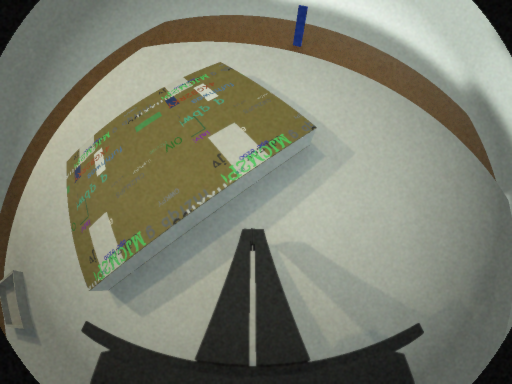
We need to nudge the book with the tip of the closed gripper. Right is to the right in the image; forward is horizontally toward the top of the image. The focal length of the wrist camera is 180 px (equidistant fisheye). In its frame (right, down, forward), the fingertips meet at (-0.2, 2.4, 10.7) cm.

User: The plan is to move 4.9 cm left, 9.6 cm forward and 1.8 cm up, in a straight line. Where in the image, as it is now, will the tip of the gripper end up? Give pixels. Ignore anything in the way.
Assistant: (193, 104)

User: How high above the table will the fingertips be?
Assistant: 3.1 cm

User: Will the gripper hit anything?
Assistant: Yes

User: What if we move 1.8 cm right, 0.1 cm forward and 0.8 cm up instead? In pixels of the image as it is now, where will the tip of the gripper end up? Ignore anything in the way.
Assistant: (284, 227)

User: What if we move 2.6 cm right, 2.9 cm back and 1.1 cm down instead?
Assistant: (292, 277)

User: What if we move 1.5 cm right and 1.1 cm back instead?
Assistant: (278, 249)
